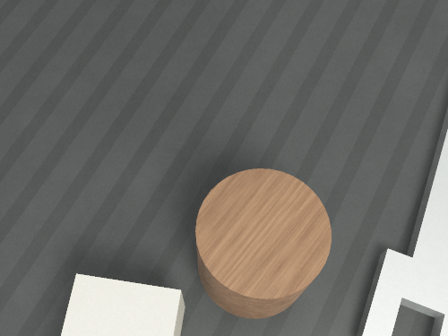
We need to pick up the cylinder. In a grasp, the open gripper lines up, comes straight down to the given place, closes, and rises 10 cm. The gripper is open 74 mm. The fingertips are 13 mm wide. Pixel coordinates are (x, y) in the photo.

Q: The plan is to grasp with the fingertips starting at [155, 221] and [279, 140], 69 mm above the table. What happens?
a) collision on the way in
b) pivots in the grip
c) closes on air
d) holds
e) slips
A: c
